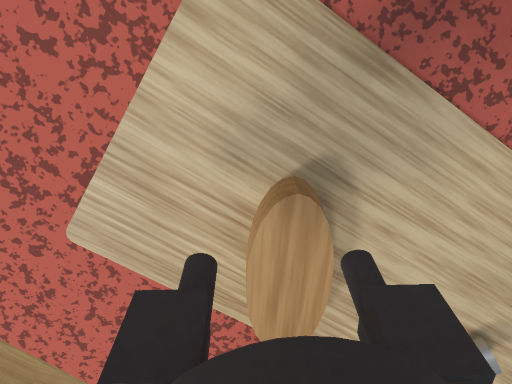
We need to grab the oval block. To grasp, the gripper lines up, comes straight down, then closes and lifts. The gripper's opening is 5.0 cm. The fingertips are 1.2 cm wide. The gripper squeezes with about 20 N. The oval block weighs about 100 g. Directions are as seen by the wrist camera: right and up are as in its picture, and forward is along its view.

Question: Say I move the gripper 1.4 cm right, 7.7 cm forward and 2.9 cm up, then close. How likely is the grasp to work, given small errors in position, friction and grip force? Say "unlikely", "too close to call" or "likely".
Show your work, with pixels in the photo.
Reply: Open fingertips: [253, 192] and [334, 191]
Their height above the table: 2.2 cm
Way in: clear.
The fingers overlap it by 0.6 cm from their tips.
They only catch its edge, so the first finger pushes it aside.
Answer: unlikely
